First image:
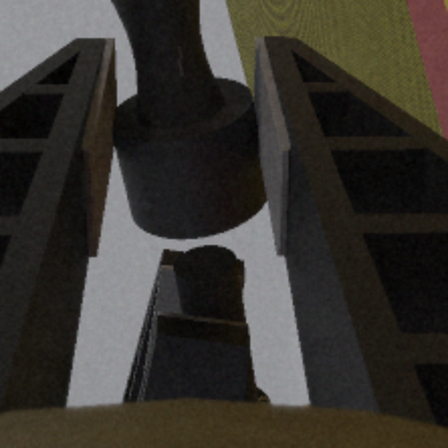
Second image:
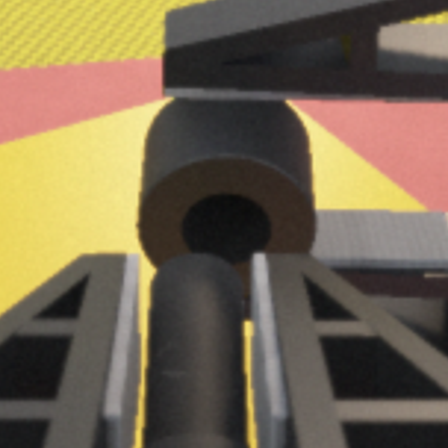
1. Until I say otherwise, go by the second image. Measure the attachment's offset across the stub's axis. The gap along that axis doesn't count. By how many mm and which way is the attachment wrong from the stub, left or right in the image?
4 mm right
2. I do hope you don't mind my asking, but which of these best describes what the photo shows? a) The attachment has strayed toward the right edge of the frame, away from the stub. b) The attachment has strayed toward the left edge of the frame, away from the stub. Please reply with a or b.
a
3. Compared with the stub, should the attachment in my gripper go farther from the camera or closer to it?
It should go closer to the camera.
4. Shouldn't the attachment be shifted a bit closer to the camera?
Yes
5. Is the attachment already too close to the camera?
No
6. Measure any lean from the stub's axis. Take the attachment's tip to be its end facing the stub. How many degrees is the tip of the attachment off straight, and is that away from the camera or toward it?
2°, away from the camera
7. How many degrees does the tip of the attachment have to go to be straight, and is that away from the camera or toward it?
2°, toward the camera
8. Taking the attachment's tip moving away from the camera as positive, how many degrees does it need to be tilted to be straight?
-2°
